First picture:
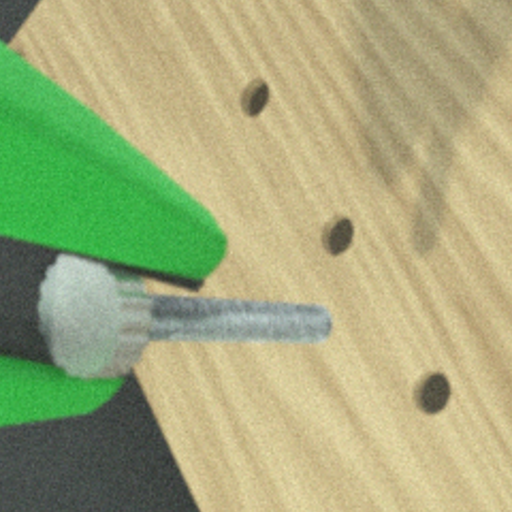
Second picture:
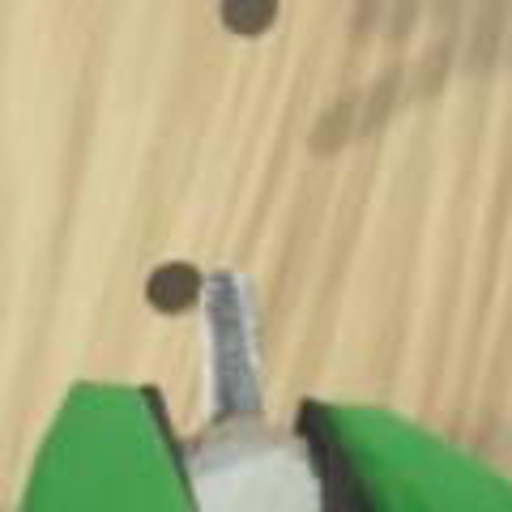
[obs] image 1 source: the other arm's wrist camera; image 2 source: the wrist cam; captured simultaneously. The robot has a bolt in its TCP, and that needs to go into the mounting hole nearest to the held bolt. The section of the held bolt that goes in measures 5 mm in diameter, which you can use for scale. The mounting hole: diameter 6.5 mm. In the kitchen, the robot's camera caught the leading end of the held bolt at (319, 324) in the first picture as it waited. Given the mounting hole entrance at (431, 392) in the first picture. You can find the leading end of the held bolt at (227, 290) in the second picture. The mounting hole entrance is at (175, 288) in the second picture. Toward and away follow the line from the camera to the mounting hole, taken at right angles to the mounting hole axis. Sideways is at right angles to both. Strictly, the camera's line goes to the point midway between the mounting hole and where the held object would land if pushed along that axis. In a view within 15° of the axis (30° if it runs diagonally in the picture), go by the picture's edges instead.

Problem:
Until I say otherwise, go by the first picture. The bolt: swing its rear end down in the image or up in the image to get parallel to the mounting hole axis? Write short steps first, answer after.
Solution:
Tip at (319, 324)
30 mm back along its center line: (121, 316)
If it were straight, that would be at (121, 263)
The difference has a component of 50.4 px down in the image
At about 10.14 px/mm, that's 50.4 / 10.14 = 5.0 mm
Its rear end leans asin(5.0 / 30) = 10° that way, so its tip points up in the image
Answer: up
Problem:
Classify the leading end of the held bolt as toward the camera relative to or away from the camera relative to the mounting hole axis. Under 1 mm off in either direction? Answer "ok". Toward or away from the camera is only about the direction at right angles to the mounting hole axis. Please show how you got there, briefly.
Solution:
The first picture: tip at (319, 324), mounting hole at (431, 392)
The second picture: tip at (227, 290), mounting hole at (175, 288)
Let g be the gap along the axis, d the offset away from the first picture's camera, and s the offset downward in the first picture
s ≈ -4.9 mm
In the first picture it looks 15.8 mm out along the axis: 0.56 g + 0.83 d + 0.03 s = 15.8
In the second picture it looks 1.9 mm out along the axis: 0.39 g - 0.92 d + 0.07 s = 1.9
Solving: g = 19.7 mm, d = 5.9 mm
Answer: away
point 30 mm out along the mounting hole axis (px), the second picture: (222, 411)
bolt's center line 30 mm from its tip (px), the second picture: (238, 470)
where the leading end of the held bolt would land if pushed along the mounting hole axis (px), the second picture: (194, 221)
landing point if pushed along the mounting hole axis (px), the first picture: (407, 350)
